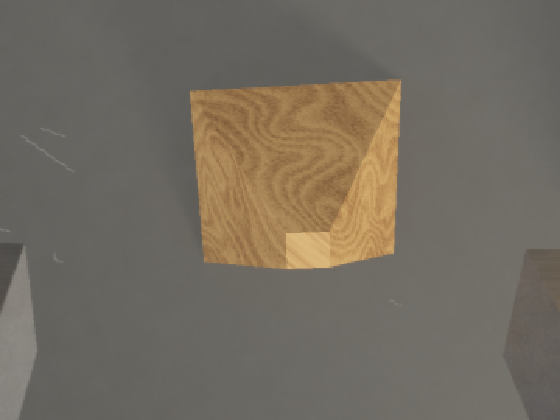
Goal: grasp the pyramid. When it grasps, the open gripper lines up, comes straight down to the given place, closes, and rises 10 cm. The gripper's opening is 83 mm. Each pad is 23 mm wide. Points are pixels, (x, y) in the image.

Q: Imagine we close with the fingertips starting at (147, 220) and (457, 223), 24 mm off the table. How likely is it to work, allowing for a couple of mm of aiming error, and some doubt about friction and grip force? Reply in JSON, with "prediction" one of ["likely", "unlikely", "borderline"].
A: {"prediction": "borderline"}
